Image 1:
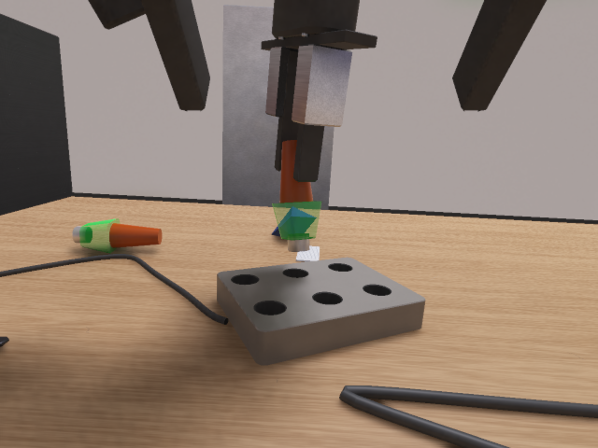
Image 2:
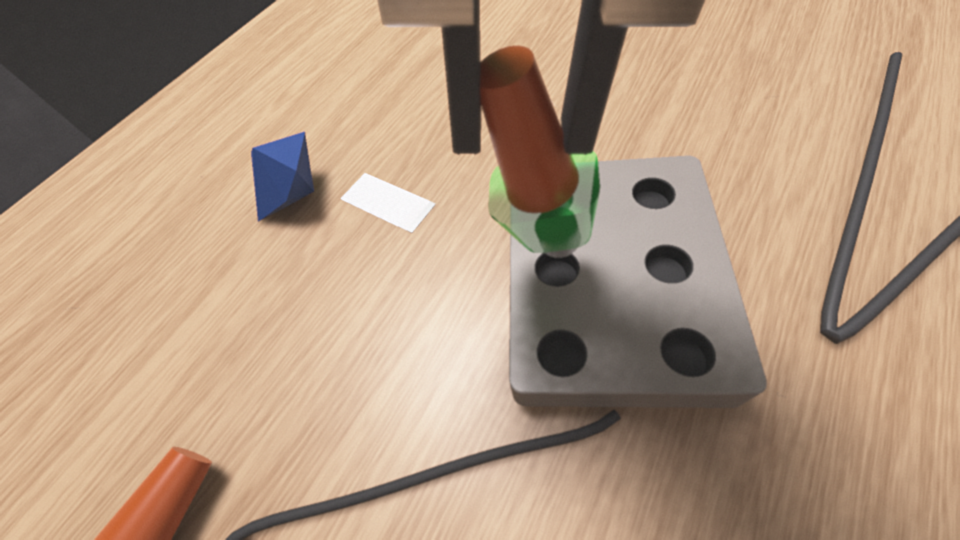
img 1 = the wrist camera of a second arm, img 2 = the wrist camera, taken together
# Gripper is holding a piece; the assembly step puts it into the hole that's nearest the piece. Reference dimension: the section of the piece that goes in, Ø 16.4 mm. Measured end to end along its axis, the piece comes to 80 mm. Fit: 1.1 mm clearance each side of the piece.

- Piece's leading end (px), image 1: x=299, y=250
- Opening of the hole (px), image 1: x=295, y=273
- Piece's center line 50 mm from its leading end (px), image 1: x=295, y=183
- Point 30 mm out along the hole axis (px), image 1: x=297, y=234
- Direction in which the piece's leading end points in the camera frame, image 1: [0.05, 1.00, 0.05]
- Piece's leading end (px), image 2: x=560, y=241
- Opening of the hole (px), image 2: x=556, y=267
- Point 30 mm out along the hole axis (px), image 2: x=558, y=225
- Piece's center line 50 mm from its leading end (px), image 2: x=531, y=153
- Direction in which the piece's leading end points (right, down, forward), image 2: [0.33, 0.47, 0.82]
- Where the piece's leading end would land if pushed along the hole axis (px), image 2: x=559, y=264
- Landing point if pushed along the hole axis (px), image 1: x=297, y=273

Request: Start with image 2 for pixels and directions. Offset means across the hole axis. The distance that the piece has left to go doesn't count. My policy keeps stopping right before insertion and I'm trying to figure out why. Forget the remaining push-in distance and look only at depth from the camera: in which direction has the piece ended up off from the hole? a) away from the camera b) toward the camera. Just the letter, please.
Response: a

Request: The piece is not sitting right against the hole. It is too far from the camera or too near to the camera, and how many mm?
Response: Too far from the camera, by 1.2 mm.

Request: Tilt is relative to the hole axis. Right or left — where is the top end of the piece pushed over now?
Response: It is pushed over to the left.

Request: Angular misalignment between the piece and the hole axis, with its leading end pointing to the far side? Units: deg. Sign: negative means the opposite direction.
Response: 2

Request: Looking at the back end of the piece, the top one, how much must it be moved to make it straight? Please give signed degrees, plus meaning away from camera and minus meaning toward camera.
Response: +2°

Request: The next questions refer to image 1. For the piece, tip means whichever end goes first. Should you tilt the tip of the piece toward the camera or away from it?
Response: away

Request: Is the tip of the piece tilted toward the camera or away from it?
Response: toward
